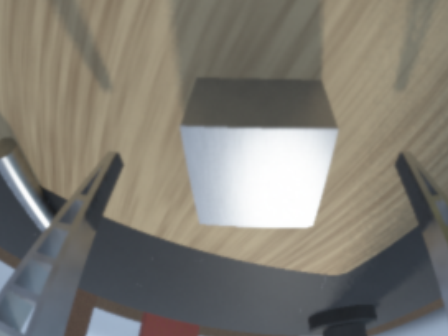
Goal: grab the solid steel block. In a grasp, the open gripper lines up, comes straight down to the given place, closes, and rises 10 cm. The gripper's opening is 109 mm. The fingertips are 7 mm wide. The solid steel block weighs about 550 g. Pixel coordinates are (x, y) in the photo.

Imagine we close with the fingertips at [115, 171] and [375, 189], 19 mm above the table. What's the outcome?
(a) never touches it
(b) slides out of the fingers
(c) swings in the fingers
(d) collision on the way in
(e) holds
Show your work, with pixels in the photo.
Way in: clear.
The fingers overlap it by 9 mm from their tips.
Width at the pads: 46 mm
Once gripped, the pads press on it head-on.
Weight: about 550 g
Center of mass: [257, 158], 11 mm horizontally from the middle of where it's gripped
The pads can hold that.
Answer: e
